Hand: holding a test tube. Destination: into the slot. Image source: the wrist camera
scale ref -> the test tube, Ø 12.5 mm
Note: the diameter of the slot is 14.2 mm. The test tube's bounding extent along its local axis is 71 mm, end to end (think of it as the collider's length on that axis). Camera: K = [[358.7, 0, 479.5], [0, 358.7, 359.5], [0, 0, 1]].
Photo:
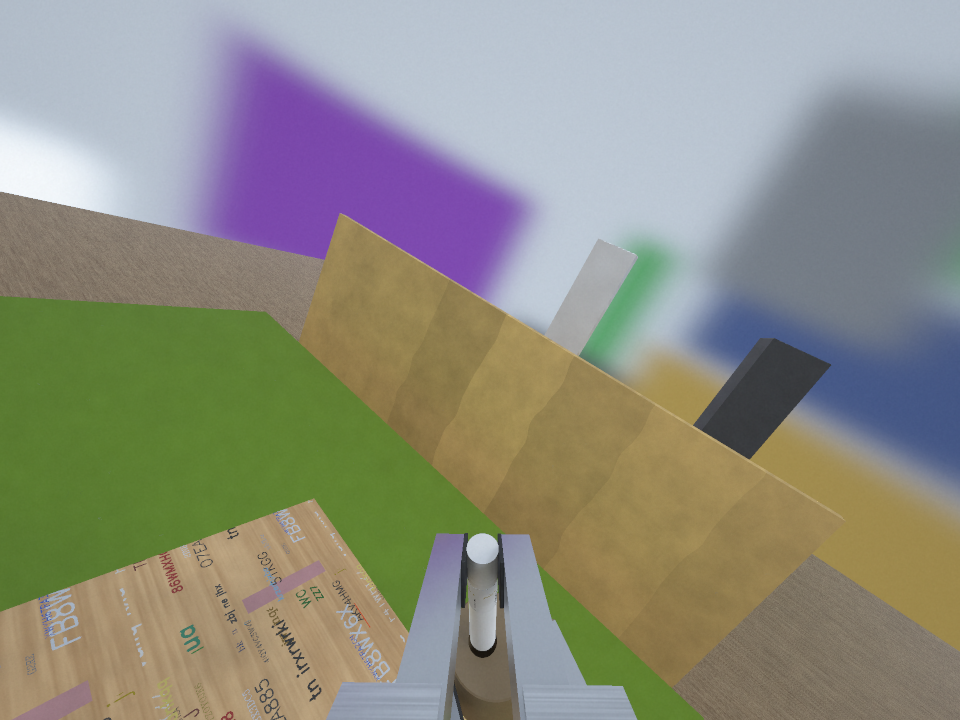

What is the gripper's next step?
It's lined up and straight, so slide it straight in.
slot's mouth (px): (482, 640)
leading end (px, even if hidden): (482, 636)
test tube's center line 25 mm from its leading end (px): (482, 609)
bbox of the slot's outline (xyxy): [468, 624, 497, 657]
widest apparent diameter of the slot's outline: 34 px
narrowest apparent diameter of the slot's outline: 29 px
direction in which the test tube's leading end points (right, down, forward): [0.00, 0.87, 0.50]
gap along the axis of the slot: 4.1 mm
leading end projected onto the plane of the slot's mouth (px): (482, 640)
